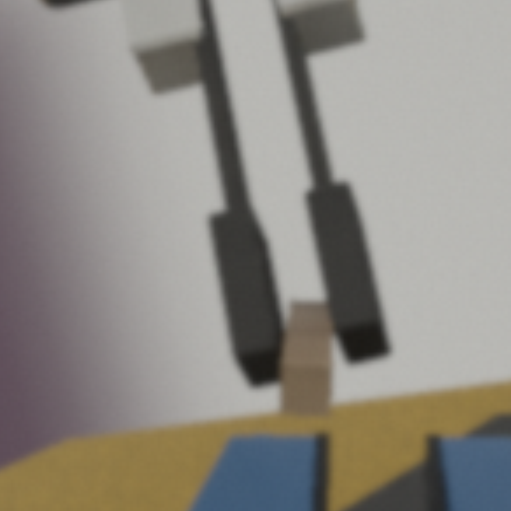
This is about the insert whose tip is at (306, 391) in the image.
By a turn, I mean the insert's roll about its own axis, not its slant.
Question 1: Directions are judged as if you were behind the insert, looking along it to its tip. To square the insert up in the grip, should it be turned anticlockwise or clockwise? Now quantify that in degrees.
Clockwise, 17.6 deg

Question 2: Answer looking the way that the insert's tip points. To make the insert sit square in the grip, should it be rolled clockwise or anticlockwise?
Clockwise

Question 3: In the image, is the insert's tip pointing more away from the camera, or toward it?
Toward

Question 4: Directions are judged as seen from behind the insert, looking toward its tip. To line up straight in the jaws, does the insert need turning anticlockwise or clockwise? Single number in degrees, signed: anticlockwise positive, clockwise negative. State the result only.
-17.6

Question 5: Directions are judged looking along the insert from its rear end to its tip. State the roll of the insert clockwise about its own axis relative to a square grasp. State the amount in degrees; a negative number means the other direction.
-17.6
